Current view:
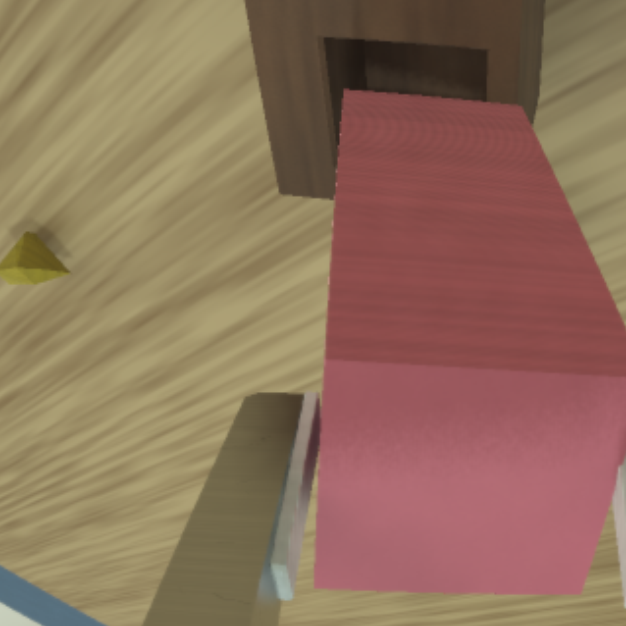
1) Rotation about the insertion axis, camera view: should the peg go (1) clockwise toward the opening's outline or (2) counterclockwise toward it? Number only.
2
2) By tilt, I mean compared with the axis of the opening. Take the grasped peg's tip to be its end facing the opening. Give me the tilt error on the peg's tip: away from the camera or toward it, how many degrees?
Away from the camera, 22°
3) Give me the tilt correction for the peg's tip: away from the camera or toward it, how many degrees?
Toward the camera, 22°
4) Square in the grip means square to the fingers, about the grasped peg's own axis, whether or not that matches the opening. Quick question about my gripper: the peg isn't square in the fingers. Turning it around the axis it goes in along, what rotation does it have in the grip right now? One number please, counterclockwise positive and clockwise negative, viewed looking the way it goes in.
-7°
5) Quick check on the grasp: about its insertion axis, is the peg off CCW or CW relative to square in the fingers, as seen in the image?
CW
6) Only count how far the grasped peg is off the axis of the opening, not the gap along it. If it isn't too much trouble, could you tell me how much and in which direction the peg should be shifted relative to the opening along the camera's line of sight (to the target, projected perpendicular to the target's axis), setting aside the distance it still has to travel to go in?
2.6 mm away from the camera
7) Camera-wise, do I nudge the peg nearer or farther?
farther
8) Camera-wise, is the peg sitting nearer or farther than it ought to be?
nearer
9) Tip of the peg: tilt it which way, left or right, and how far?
9° to the right
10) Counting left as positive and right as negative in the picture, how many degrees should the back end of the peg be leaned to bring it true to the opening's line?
9°
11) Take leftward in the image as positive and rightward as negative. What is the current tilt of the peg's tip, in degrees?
9°
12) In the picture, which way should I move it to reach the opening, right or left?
left
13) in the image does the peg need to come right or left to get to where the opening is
left
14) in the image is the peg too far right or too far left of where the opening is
too far right
